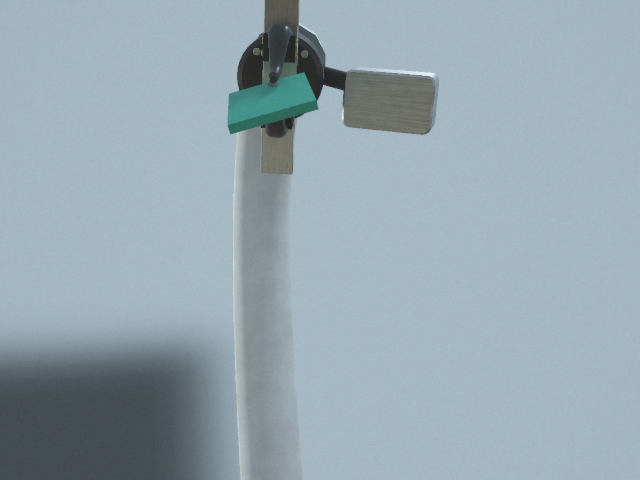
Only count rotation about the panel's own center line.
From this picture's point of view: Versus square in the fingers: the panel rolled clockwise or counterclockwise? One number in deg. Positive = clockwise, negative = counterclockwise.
-18
